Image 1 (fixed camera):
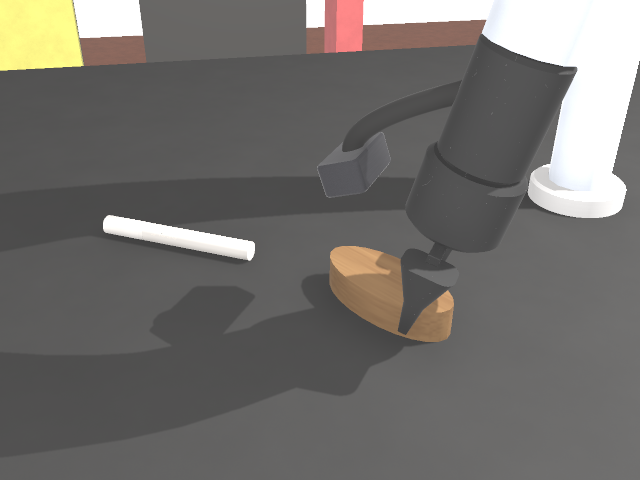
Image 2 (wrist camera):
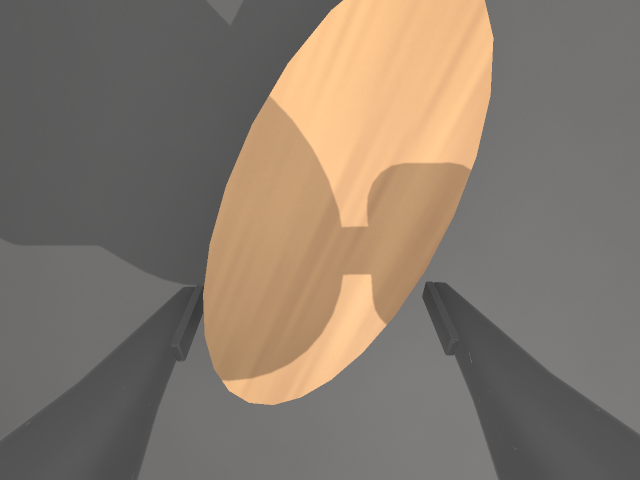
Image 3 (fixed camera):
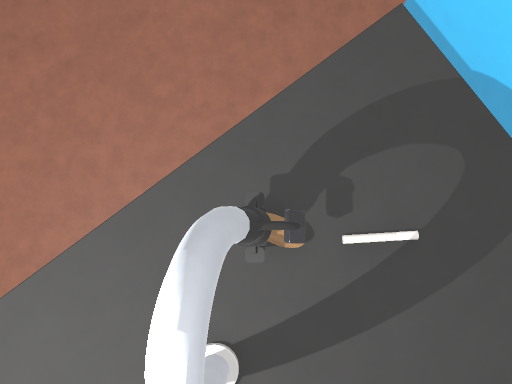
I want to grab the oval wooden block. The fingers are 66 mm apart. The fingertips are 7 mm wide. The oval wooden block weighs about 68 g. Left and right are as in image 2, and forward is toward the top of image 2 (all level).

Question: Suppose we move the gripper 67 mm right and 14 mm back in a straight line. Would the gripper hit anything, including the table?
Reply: Yes
